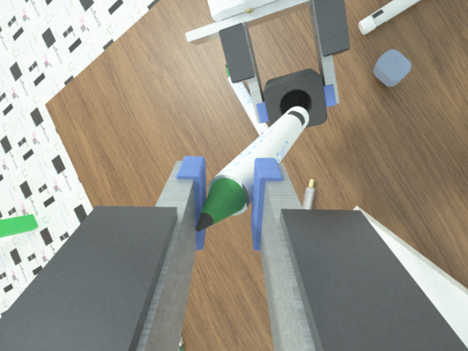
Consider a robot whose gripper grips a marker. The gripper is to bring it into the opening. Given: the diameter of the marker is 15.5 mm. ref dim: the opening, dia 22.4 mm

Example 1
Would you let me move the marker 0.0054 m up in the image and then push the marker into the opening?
Not yet. Swing the marker's tail end 15° right, pivoting on its leading end. Then make that move, and push it straight in.

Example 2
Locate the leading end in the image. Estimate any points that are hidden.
(297, 118)

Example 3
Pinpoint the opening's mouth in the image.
(296, 106)

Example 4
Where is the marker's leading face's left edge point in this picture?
(287, 117)

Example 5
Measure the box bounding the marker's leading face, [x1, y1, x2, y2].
[287, 107, 307, 127]

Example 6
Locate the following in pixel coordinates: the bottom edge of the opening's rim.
(294, 121)

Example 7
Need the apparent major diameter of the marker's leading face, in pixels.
20

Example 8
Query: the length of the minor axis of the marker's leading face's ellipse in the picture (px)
20

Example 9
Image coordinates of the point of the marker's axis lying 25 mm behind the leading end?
(288, 127)

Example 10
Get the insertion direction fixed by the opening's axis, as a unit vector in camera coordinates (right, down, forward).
[0.14, -0.44, 0.89]

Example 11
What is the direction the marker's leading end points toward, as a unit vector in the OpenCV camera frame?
[0.40, -0.42, 0.82]

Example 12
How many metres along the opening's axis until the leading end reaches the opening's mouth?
Can't tell exactly when looking along the axis: about 0.0000 to 0.0180 m. A look from the side would help.

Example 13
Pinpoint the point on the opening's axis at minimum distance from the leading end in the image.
(297, 109)

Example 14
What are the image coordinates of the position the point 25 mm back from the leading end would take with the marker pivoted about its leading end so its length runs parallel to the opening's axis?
(299, 128)

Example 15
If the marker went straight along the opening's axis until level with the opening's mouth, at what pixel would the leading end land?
(296, 113)
